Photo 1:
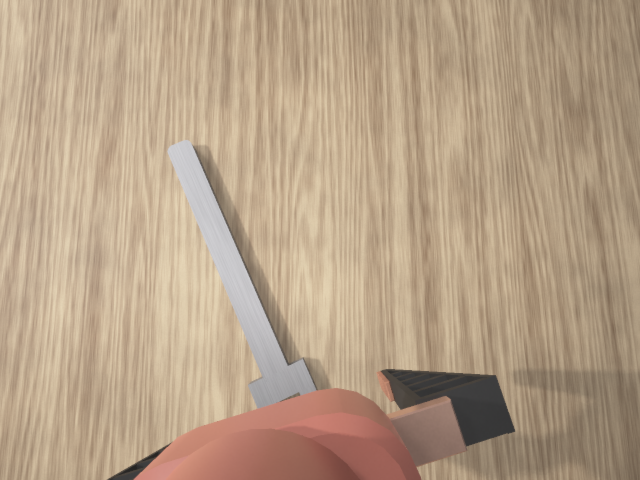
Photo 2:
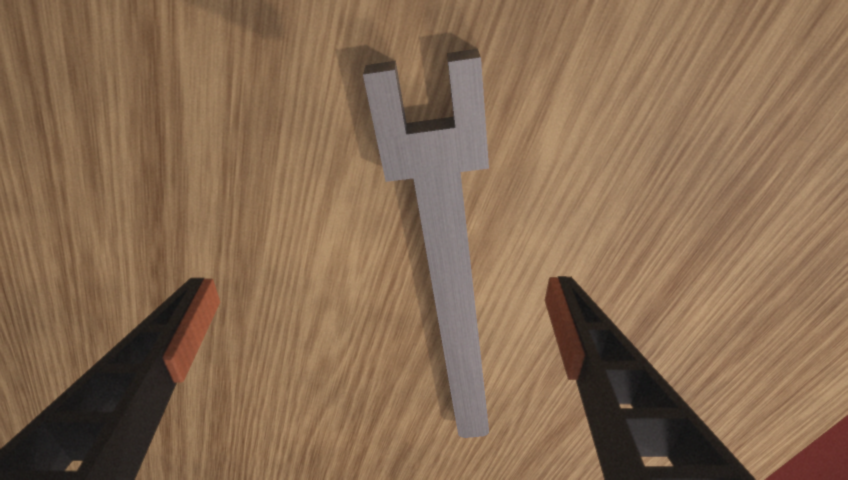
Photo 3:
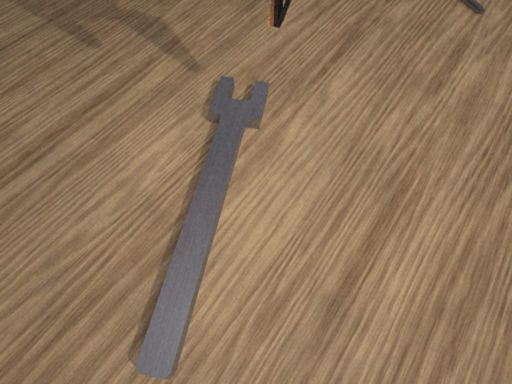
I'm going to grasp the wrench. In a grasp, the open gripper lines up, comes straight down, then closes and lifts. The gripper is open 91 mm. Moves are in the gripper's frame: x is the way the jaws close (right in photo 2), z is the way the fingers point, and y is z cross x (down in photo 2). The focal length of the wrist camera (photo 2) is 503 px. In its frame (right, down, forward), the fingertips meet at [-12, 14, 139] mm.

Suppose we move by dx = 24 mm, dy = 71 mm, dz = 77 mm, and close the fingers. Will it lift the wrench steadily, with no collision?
No
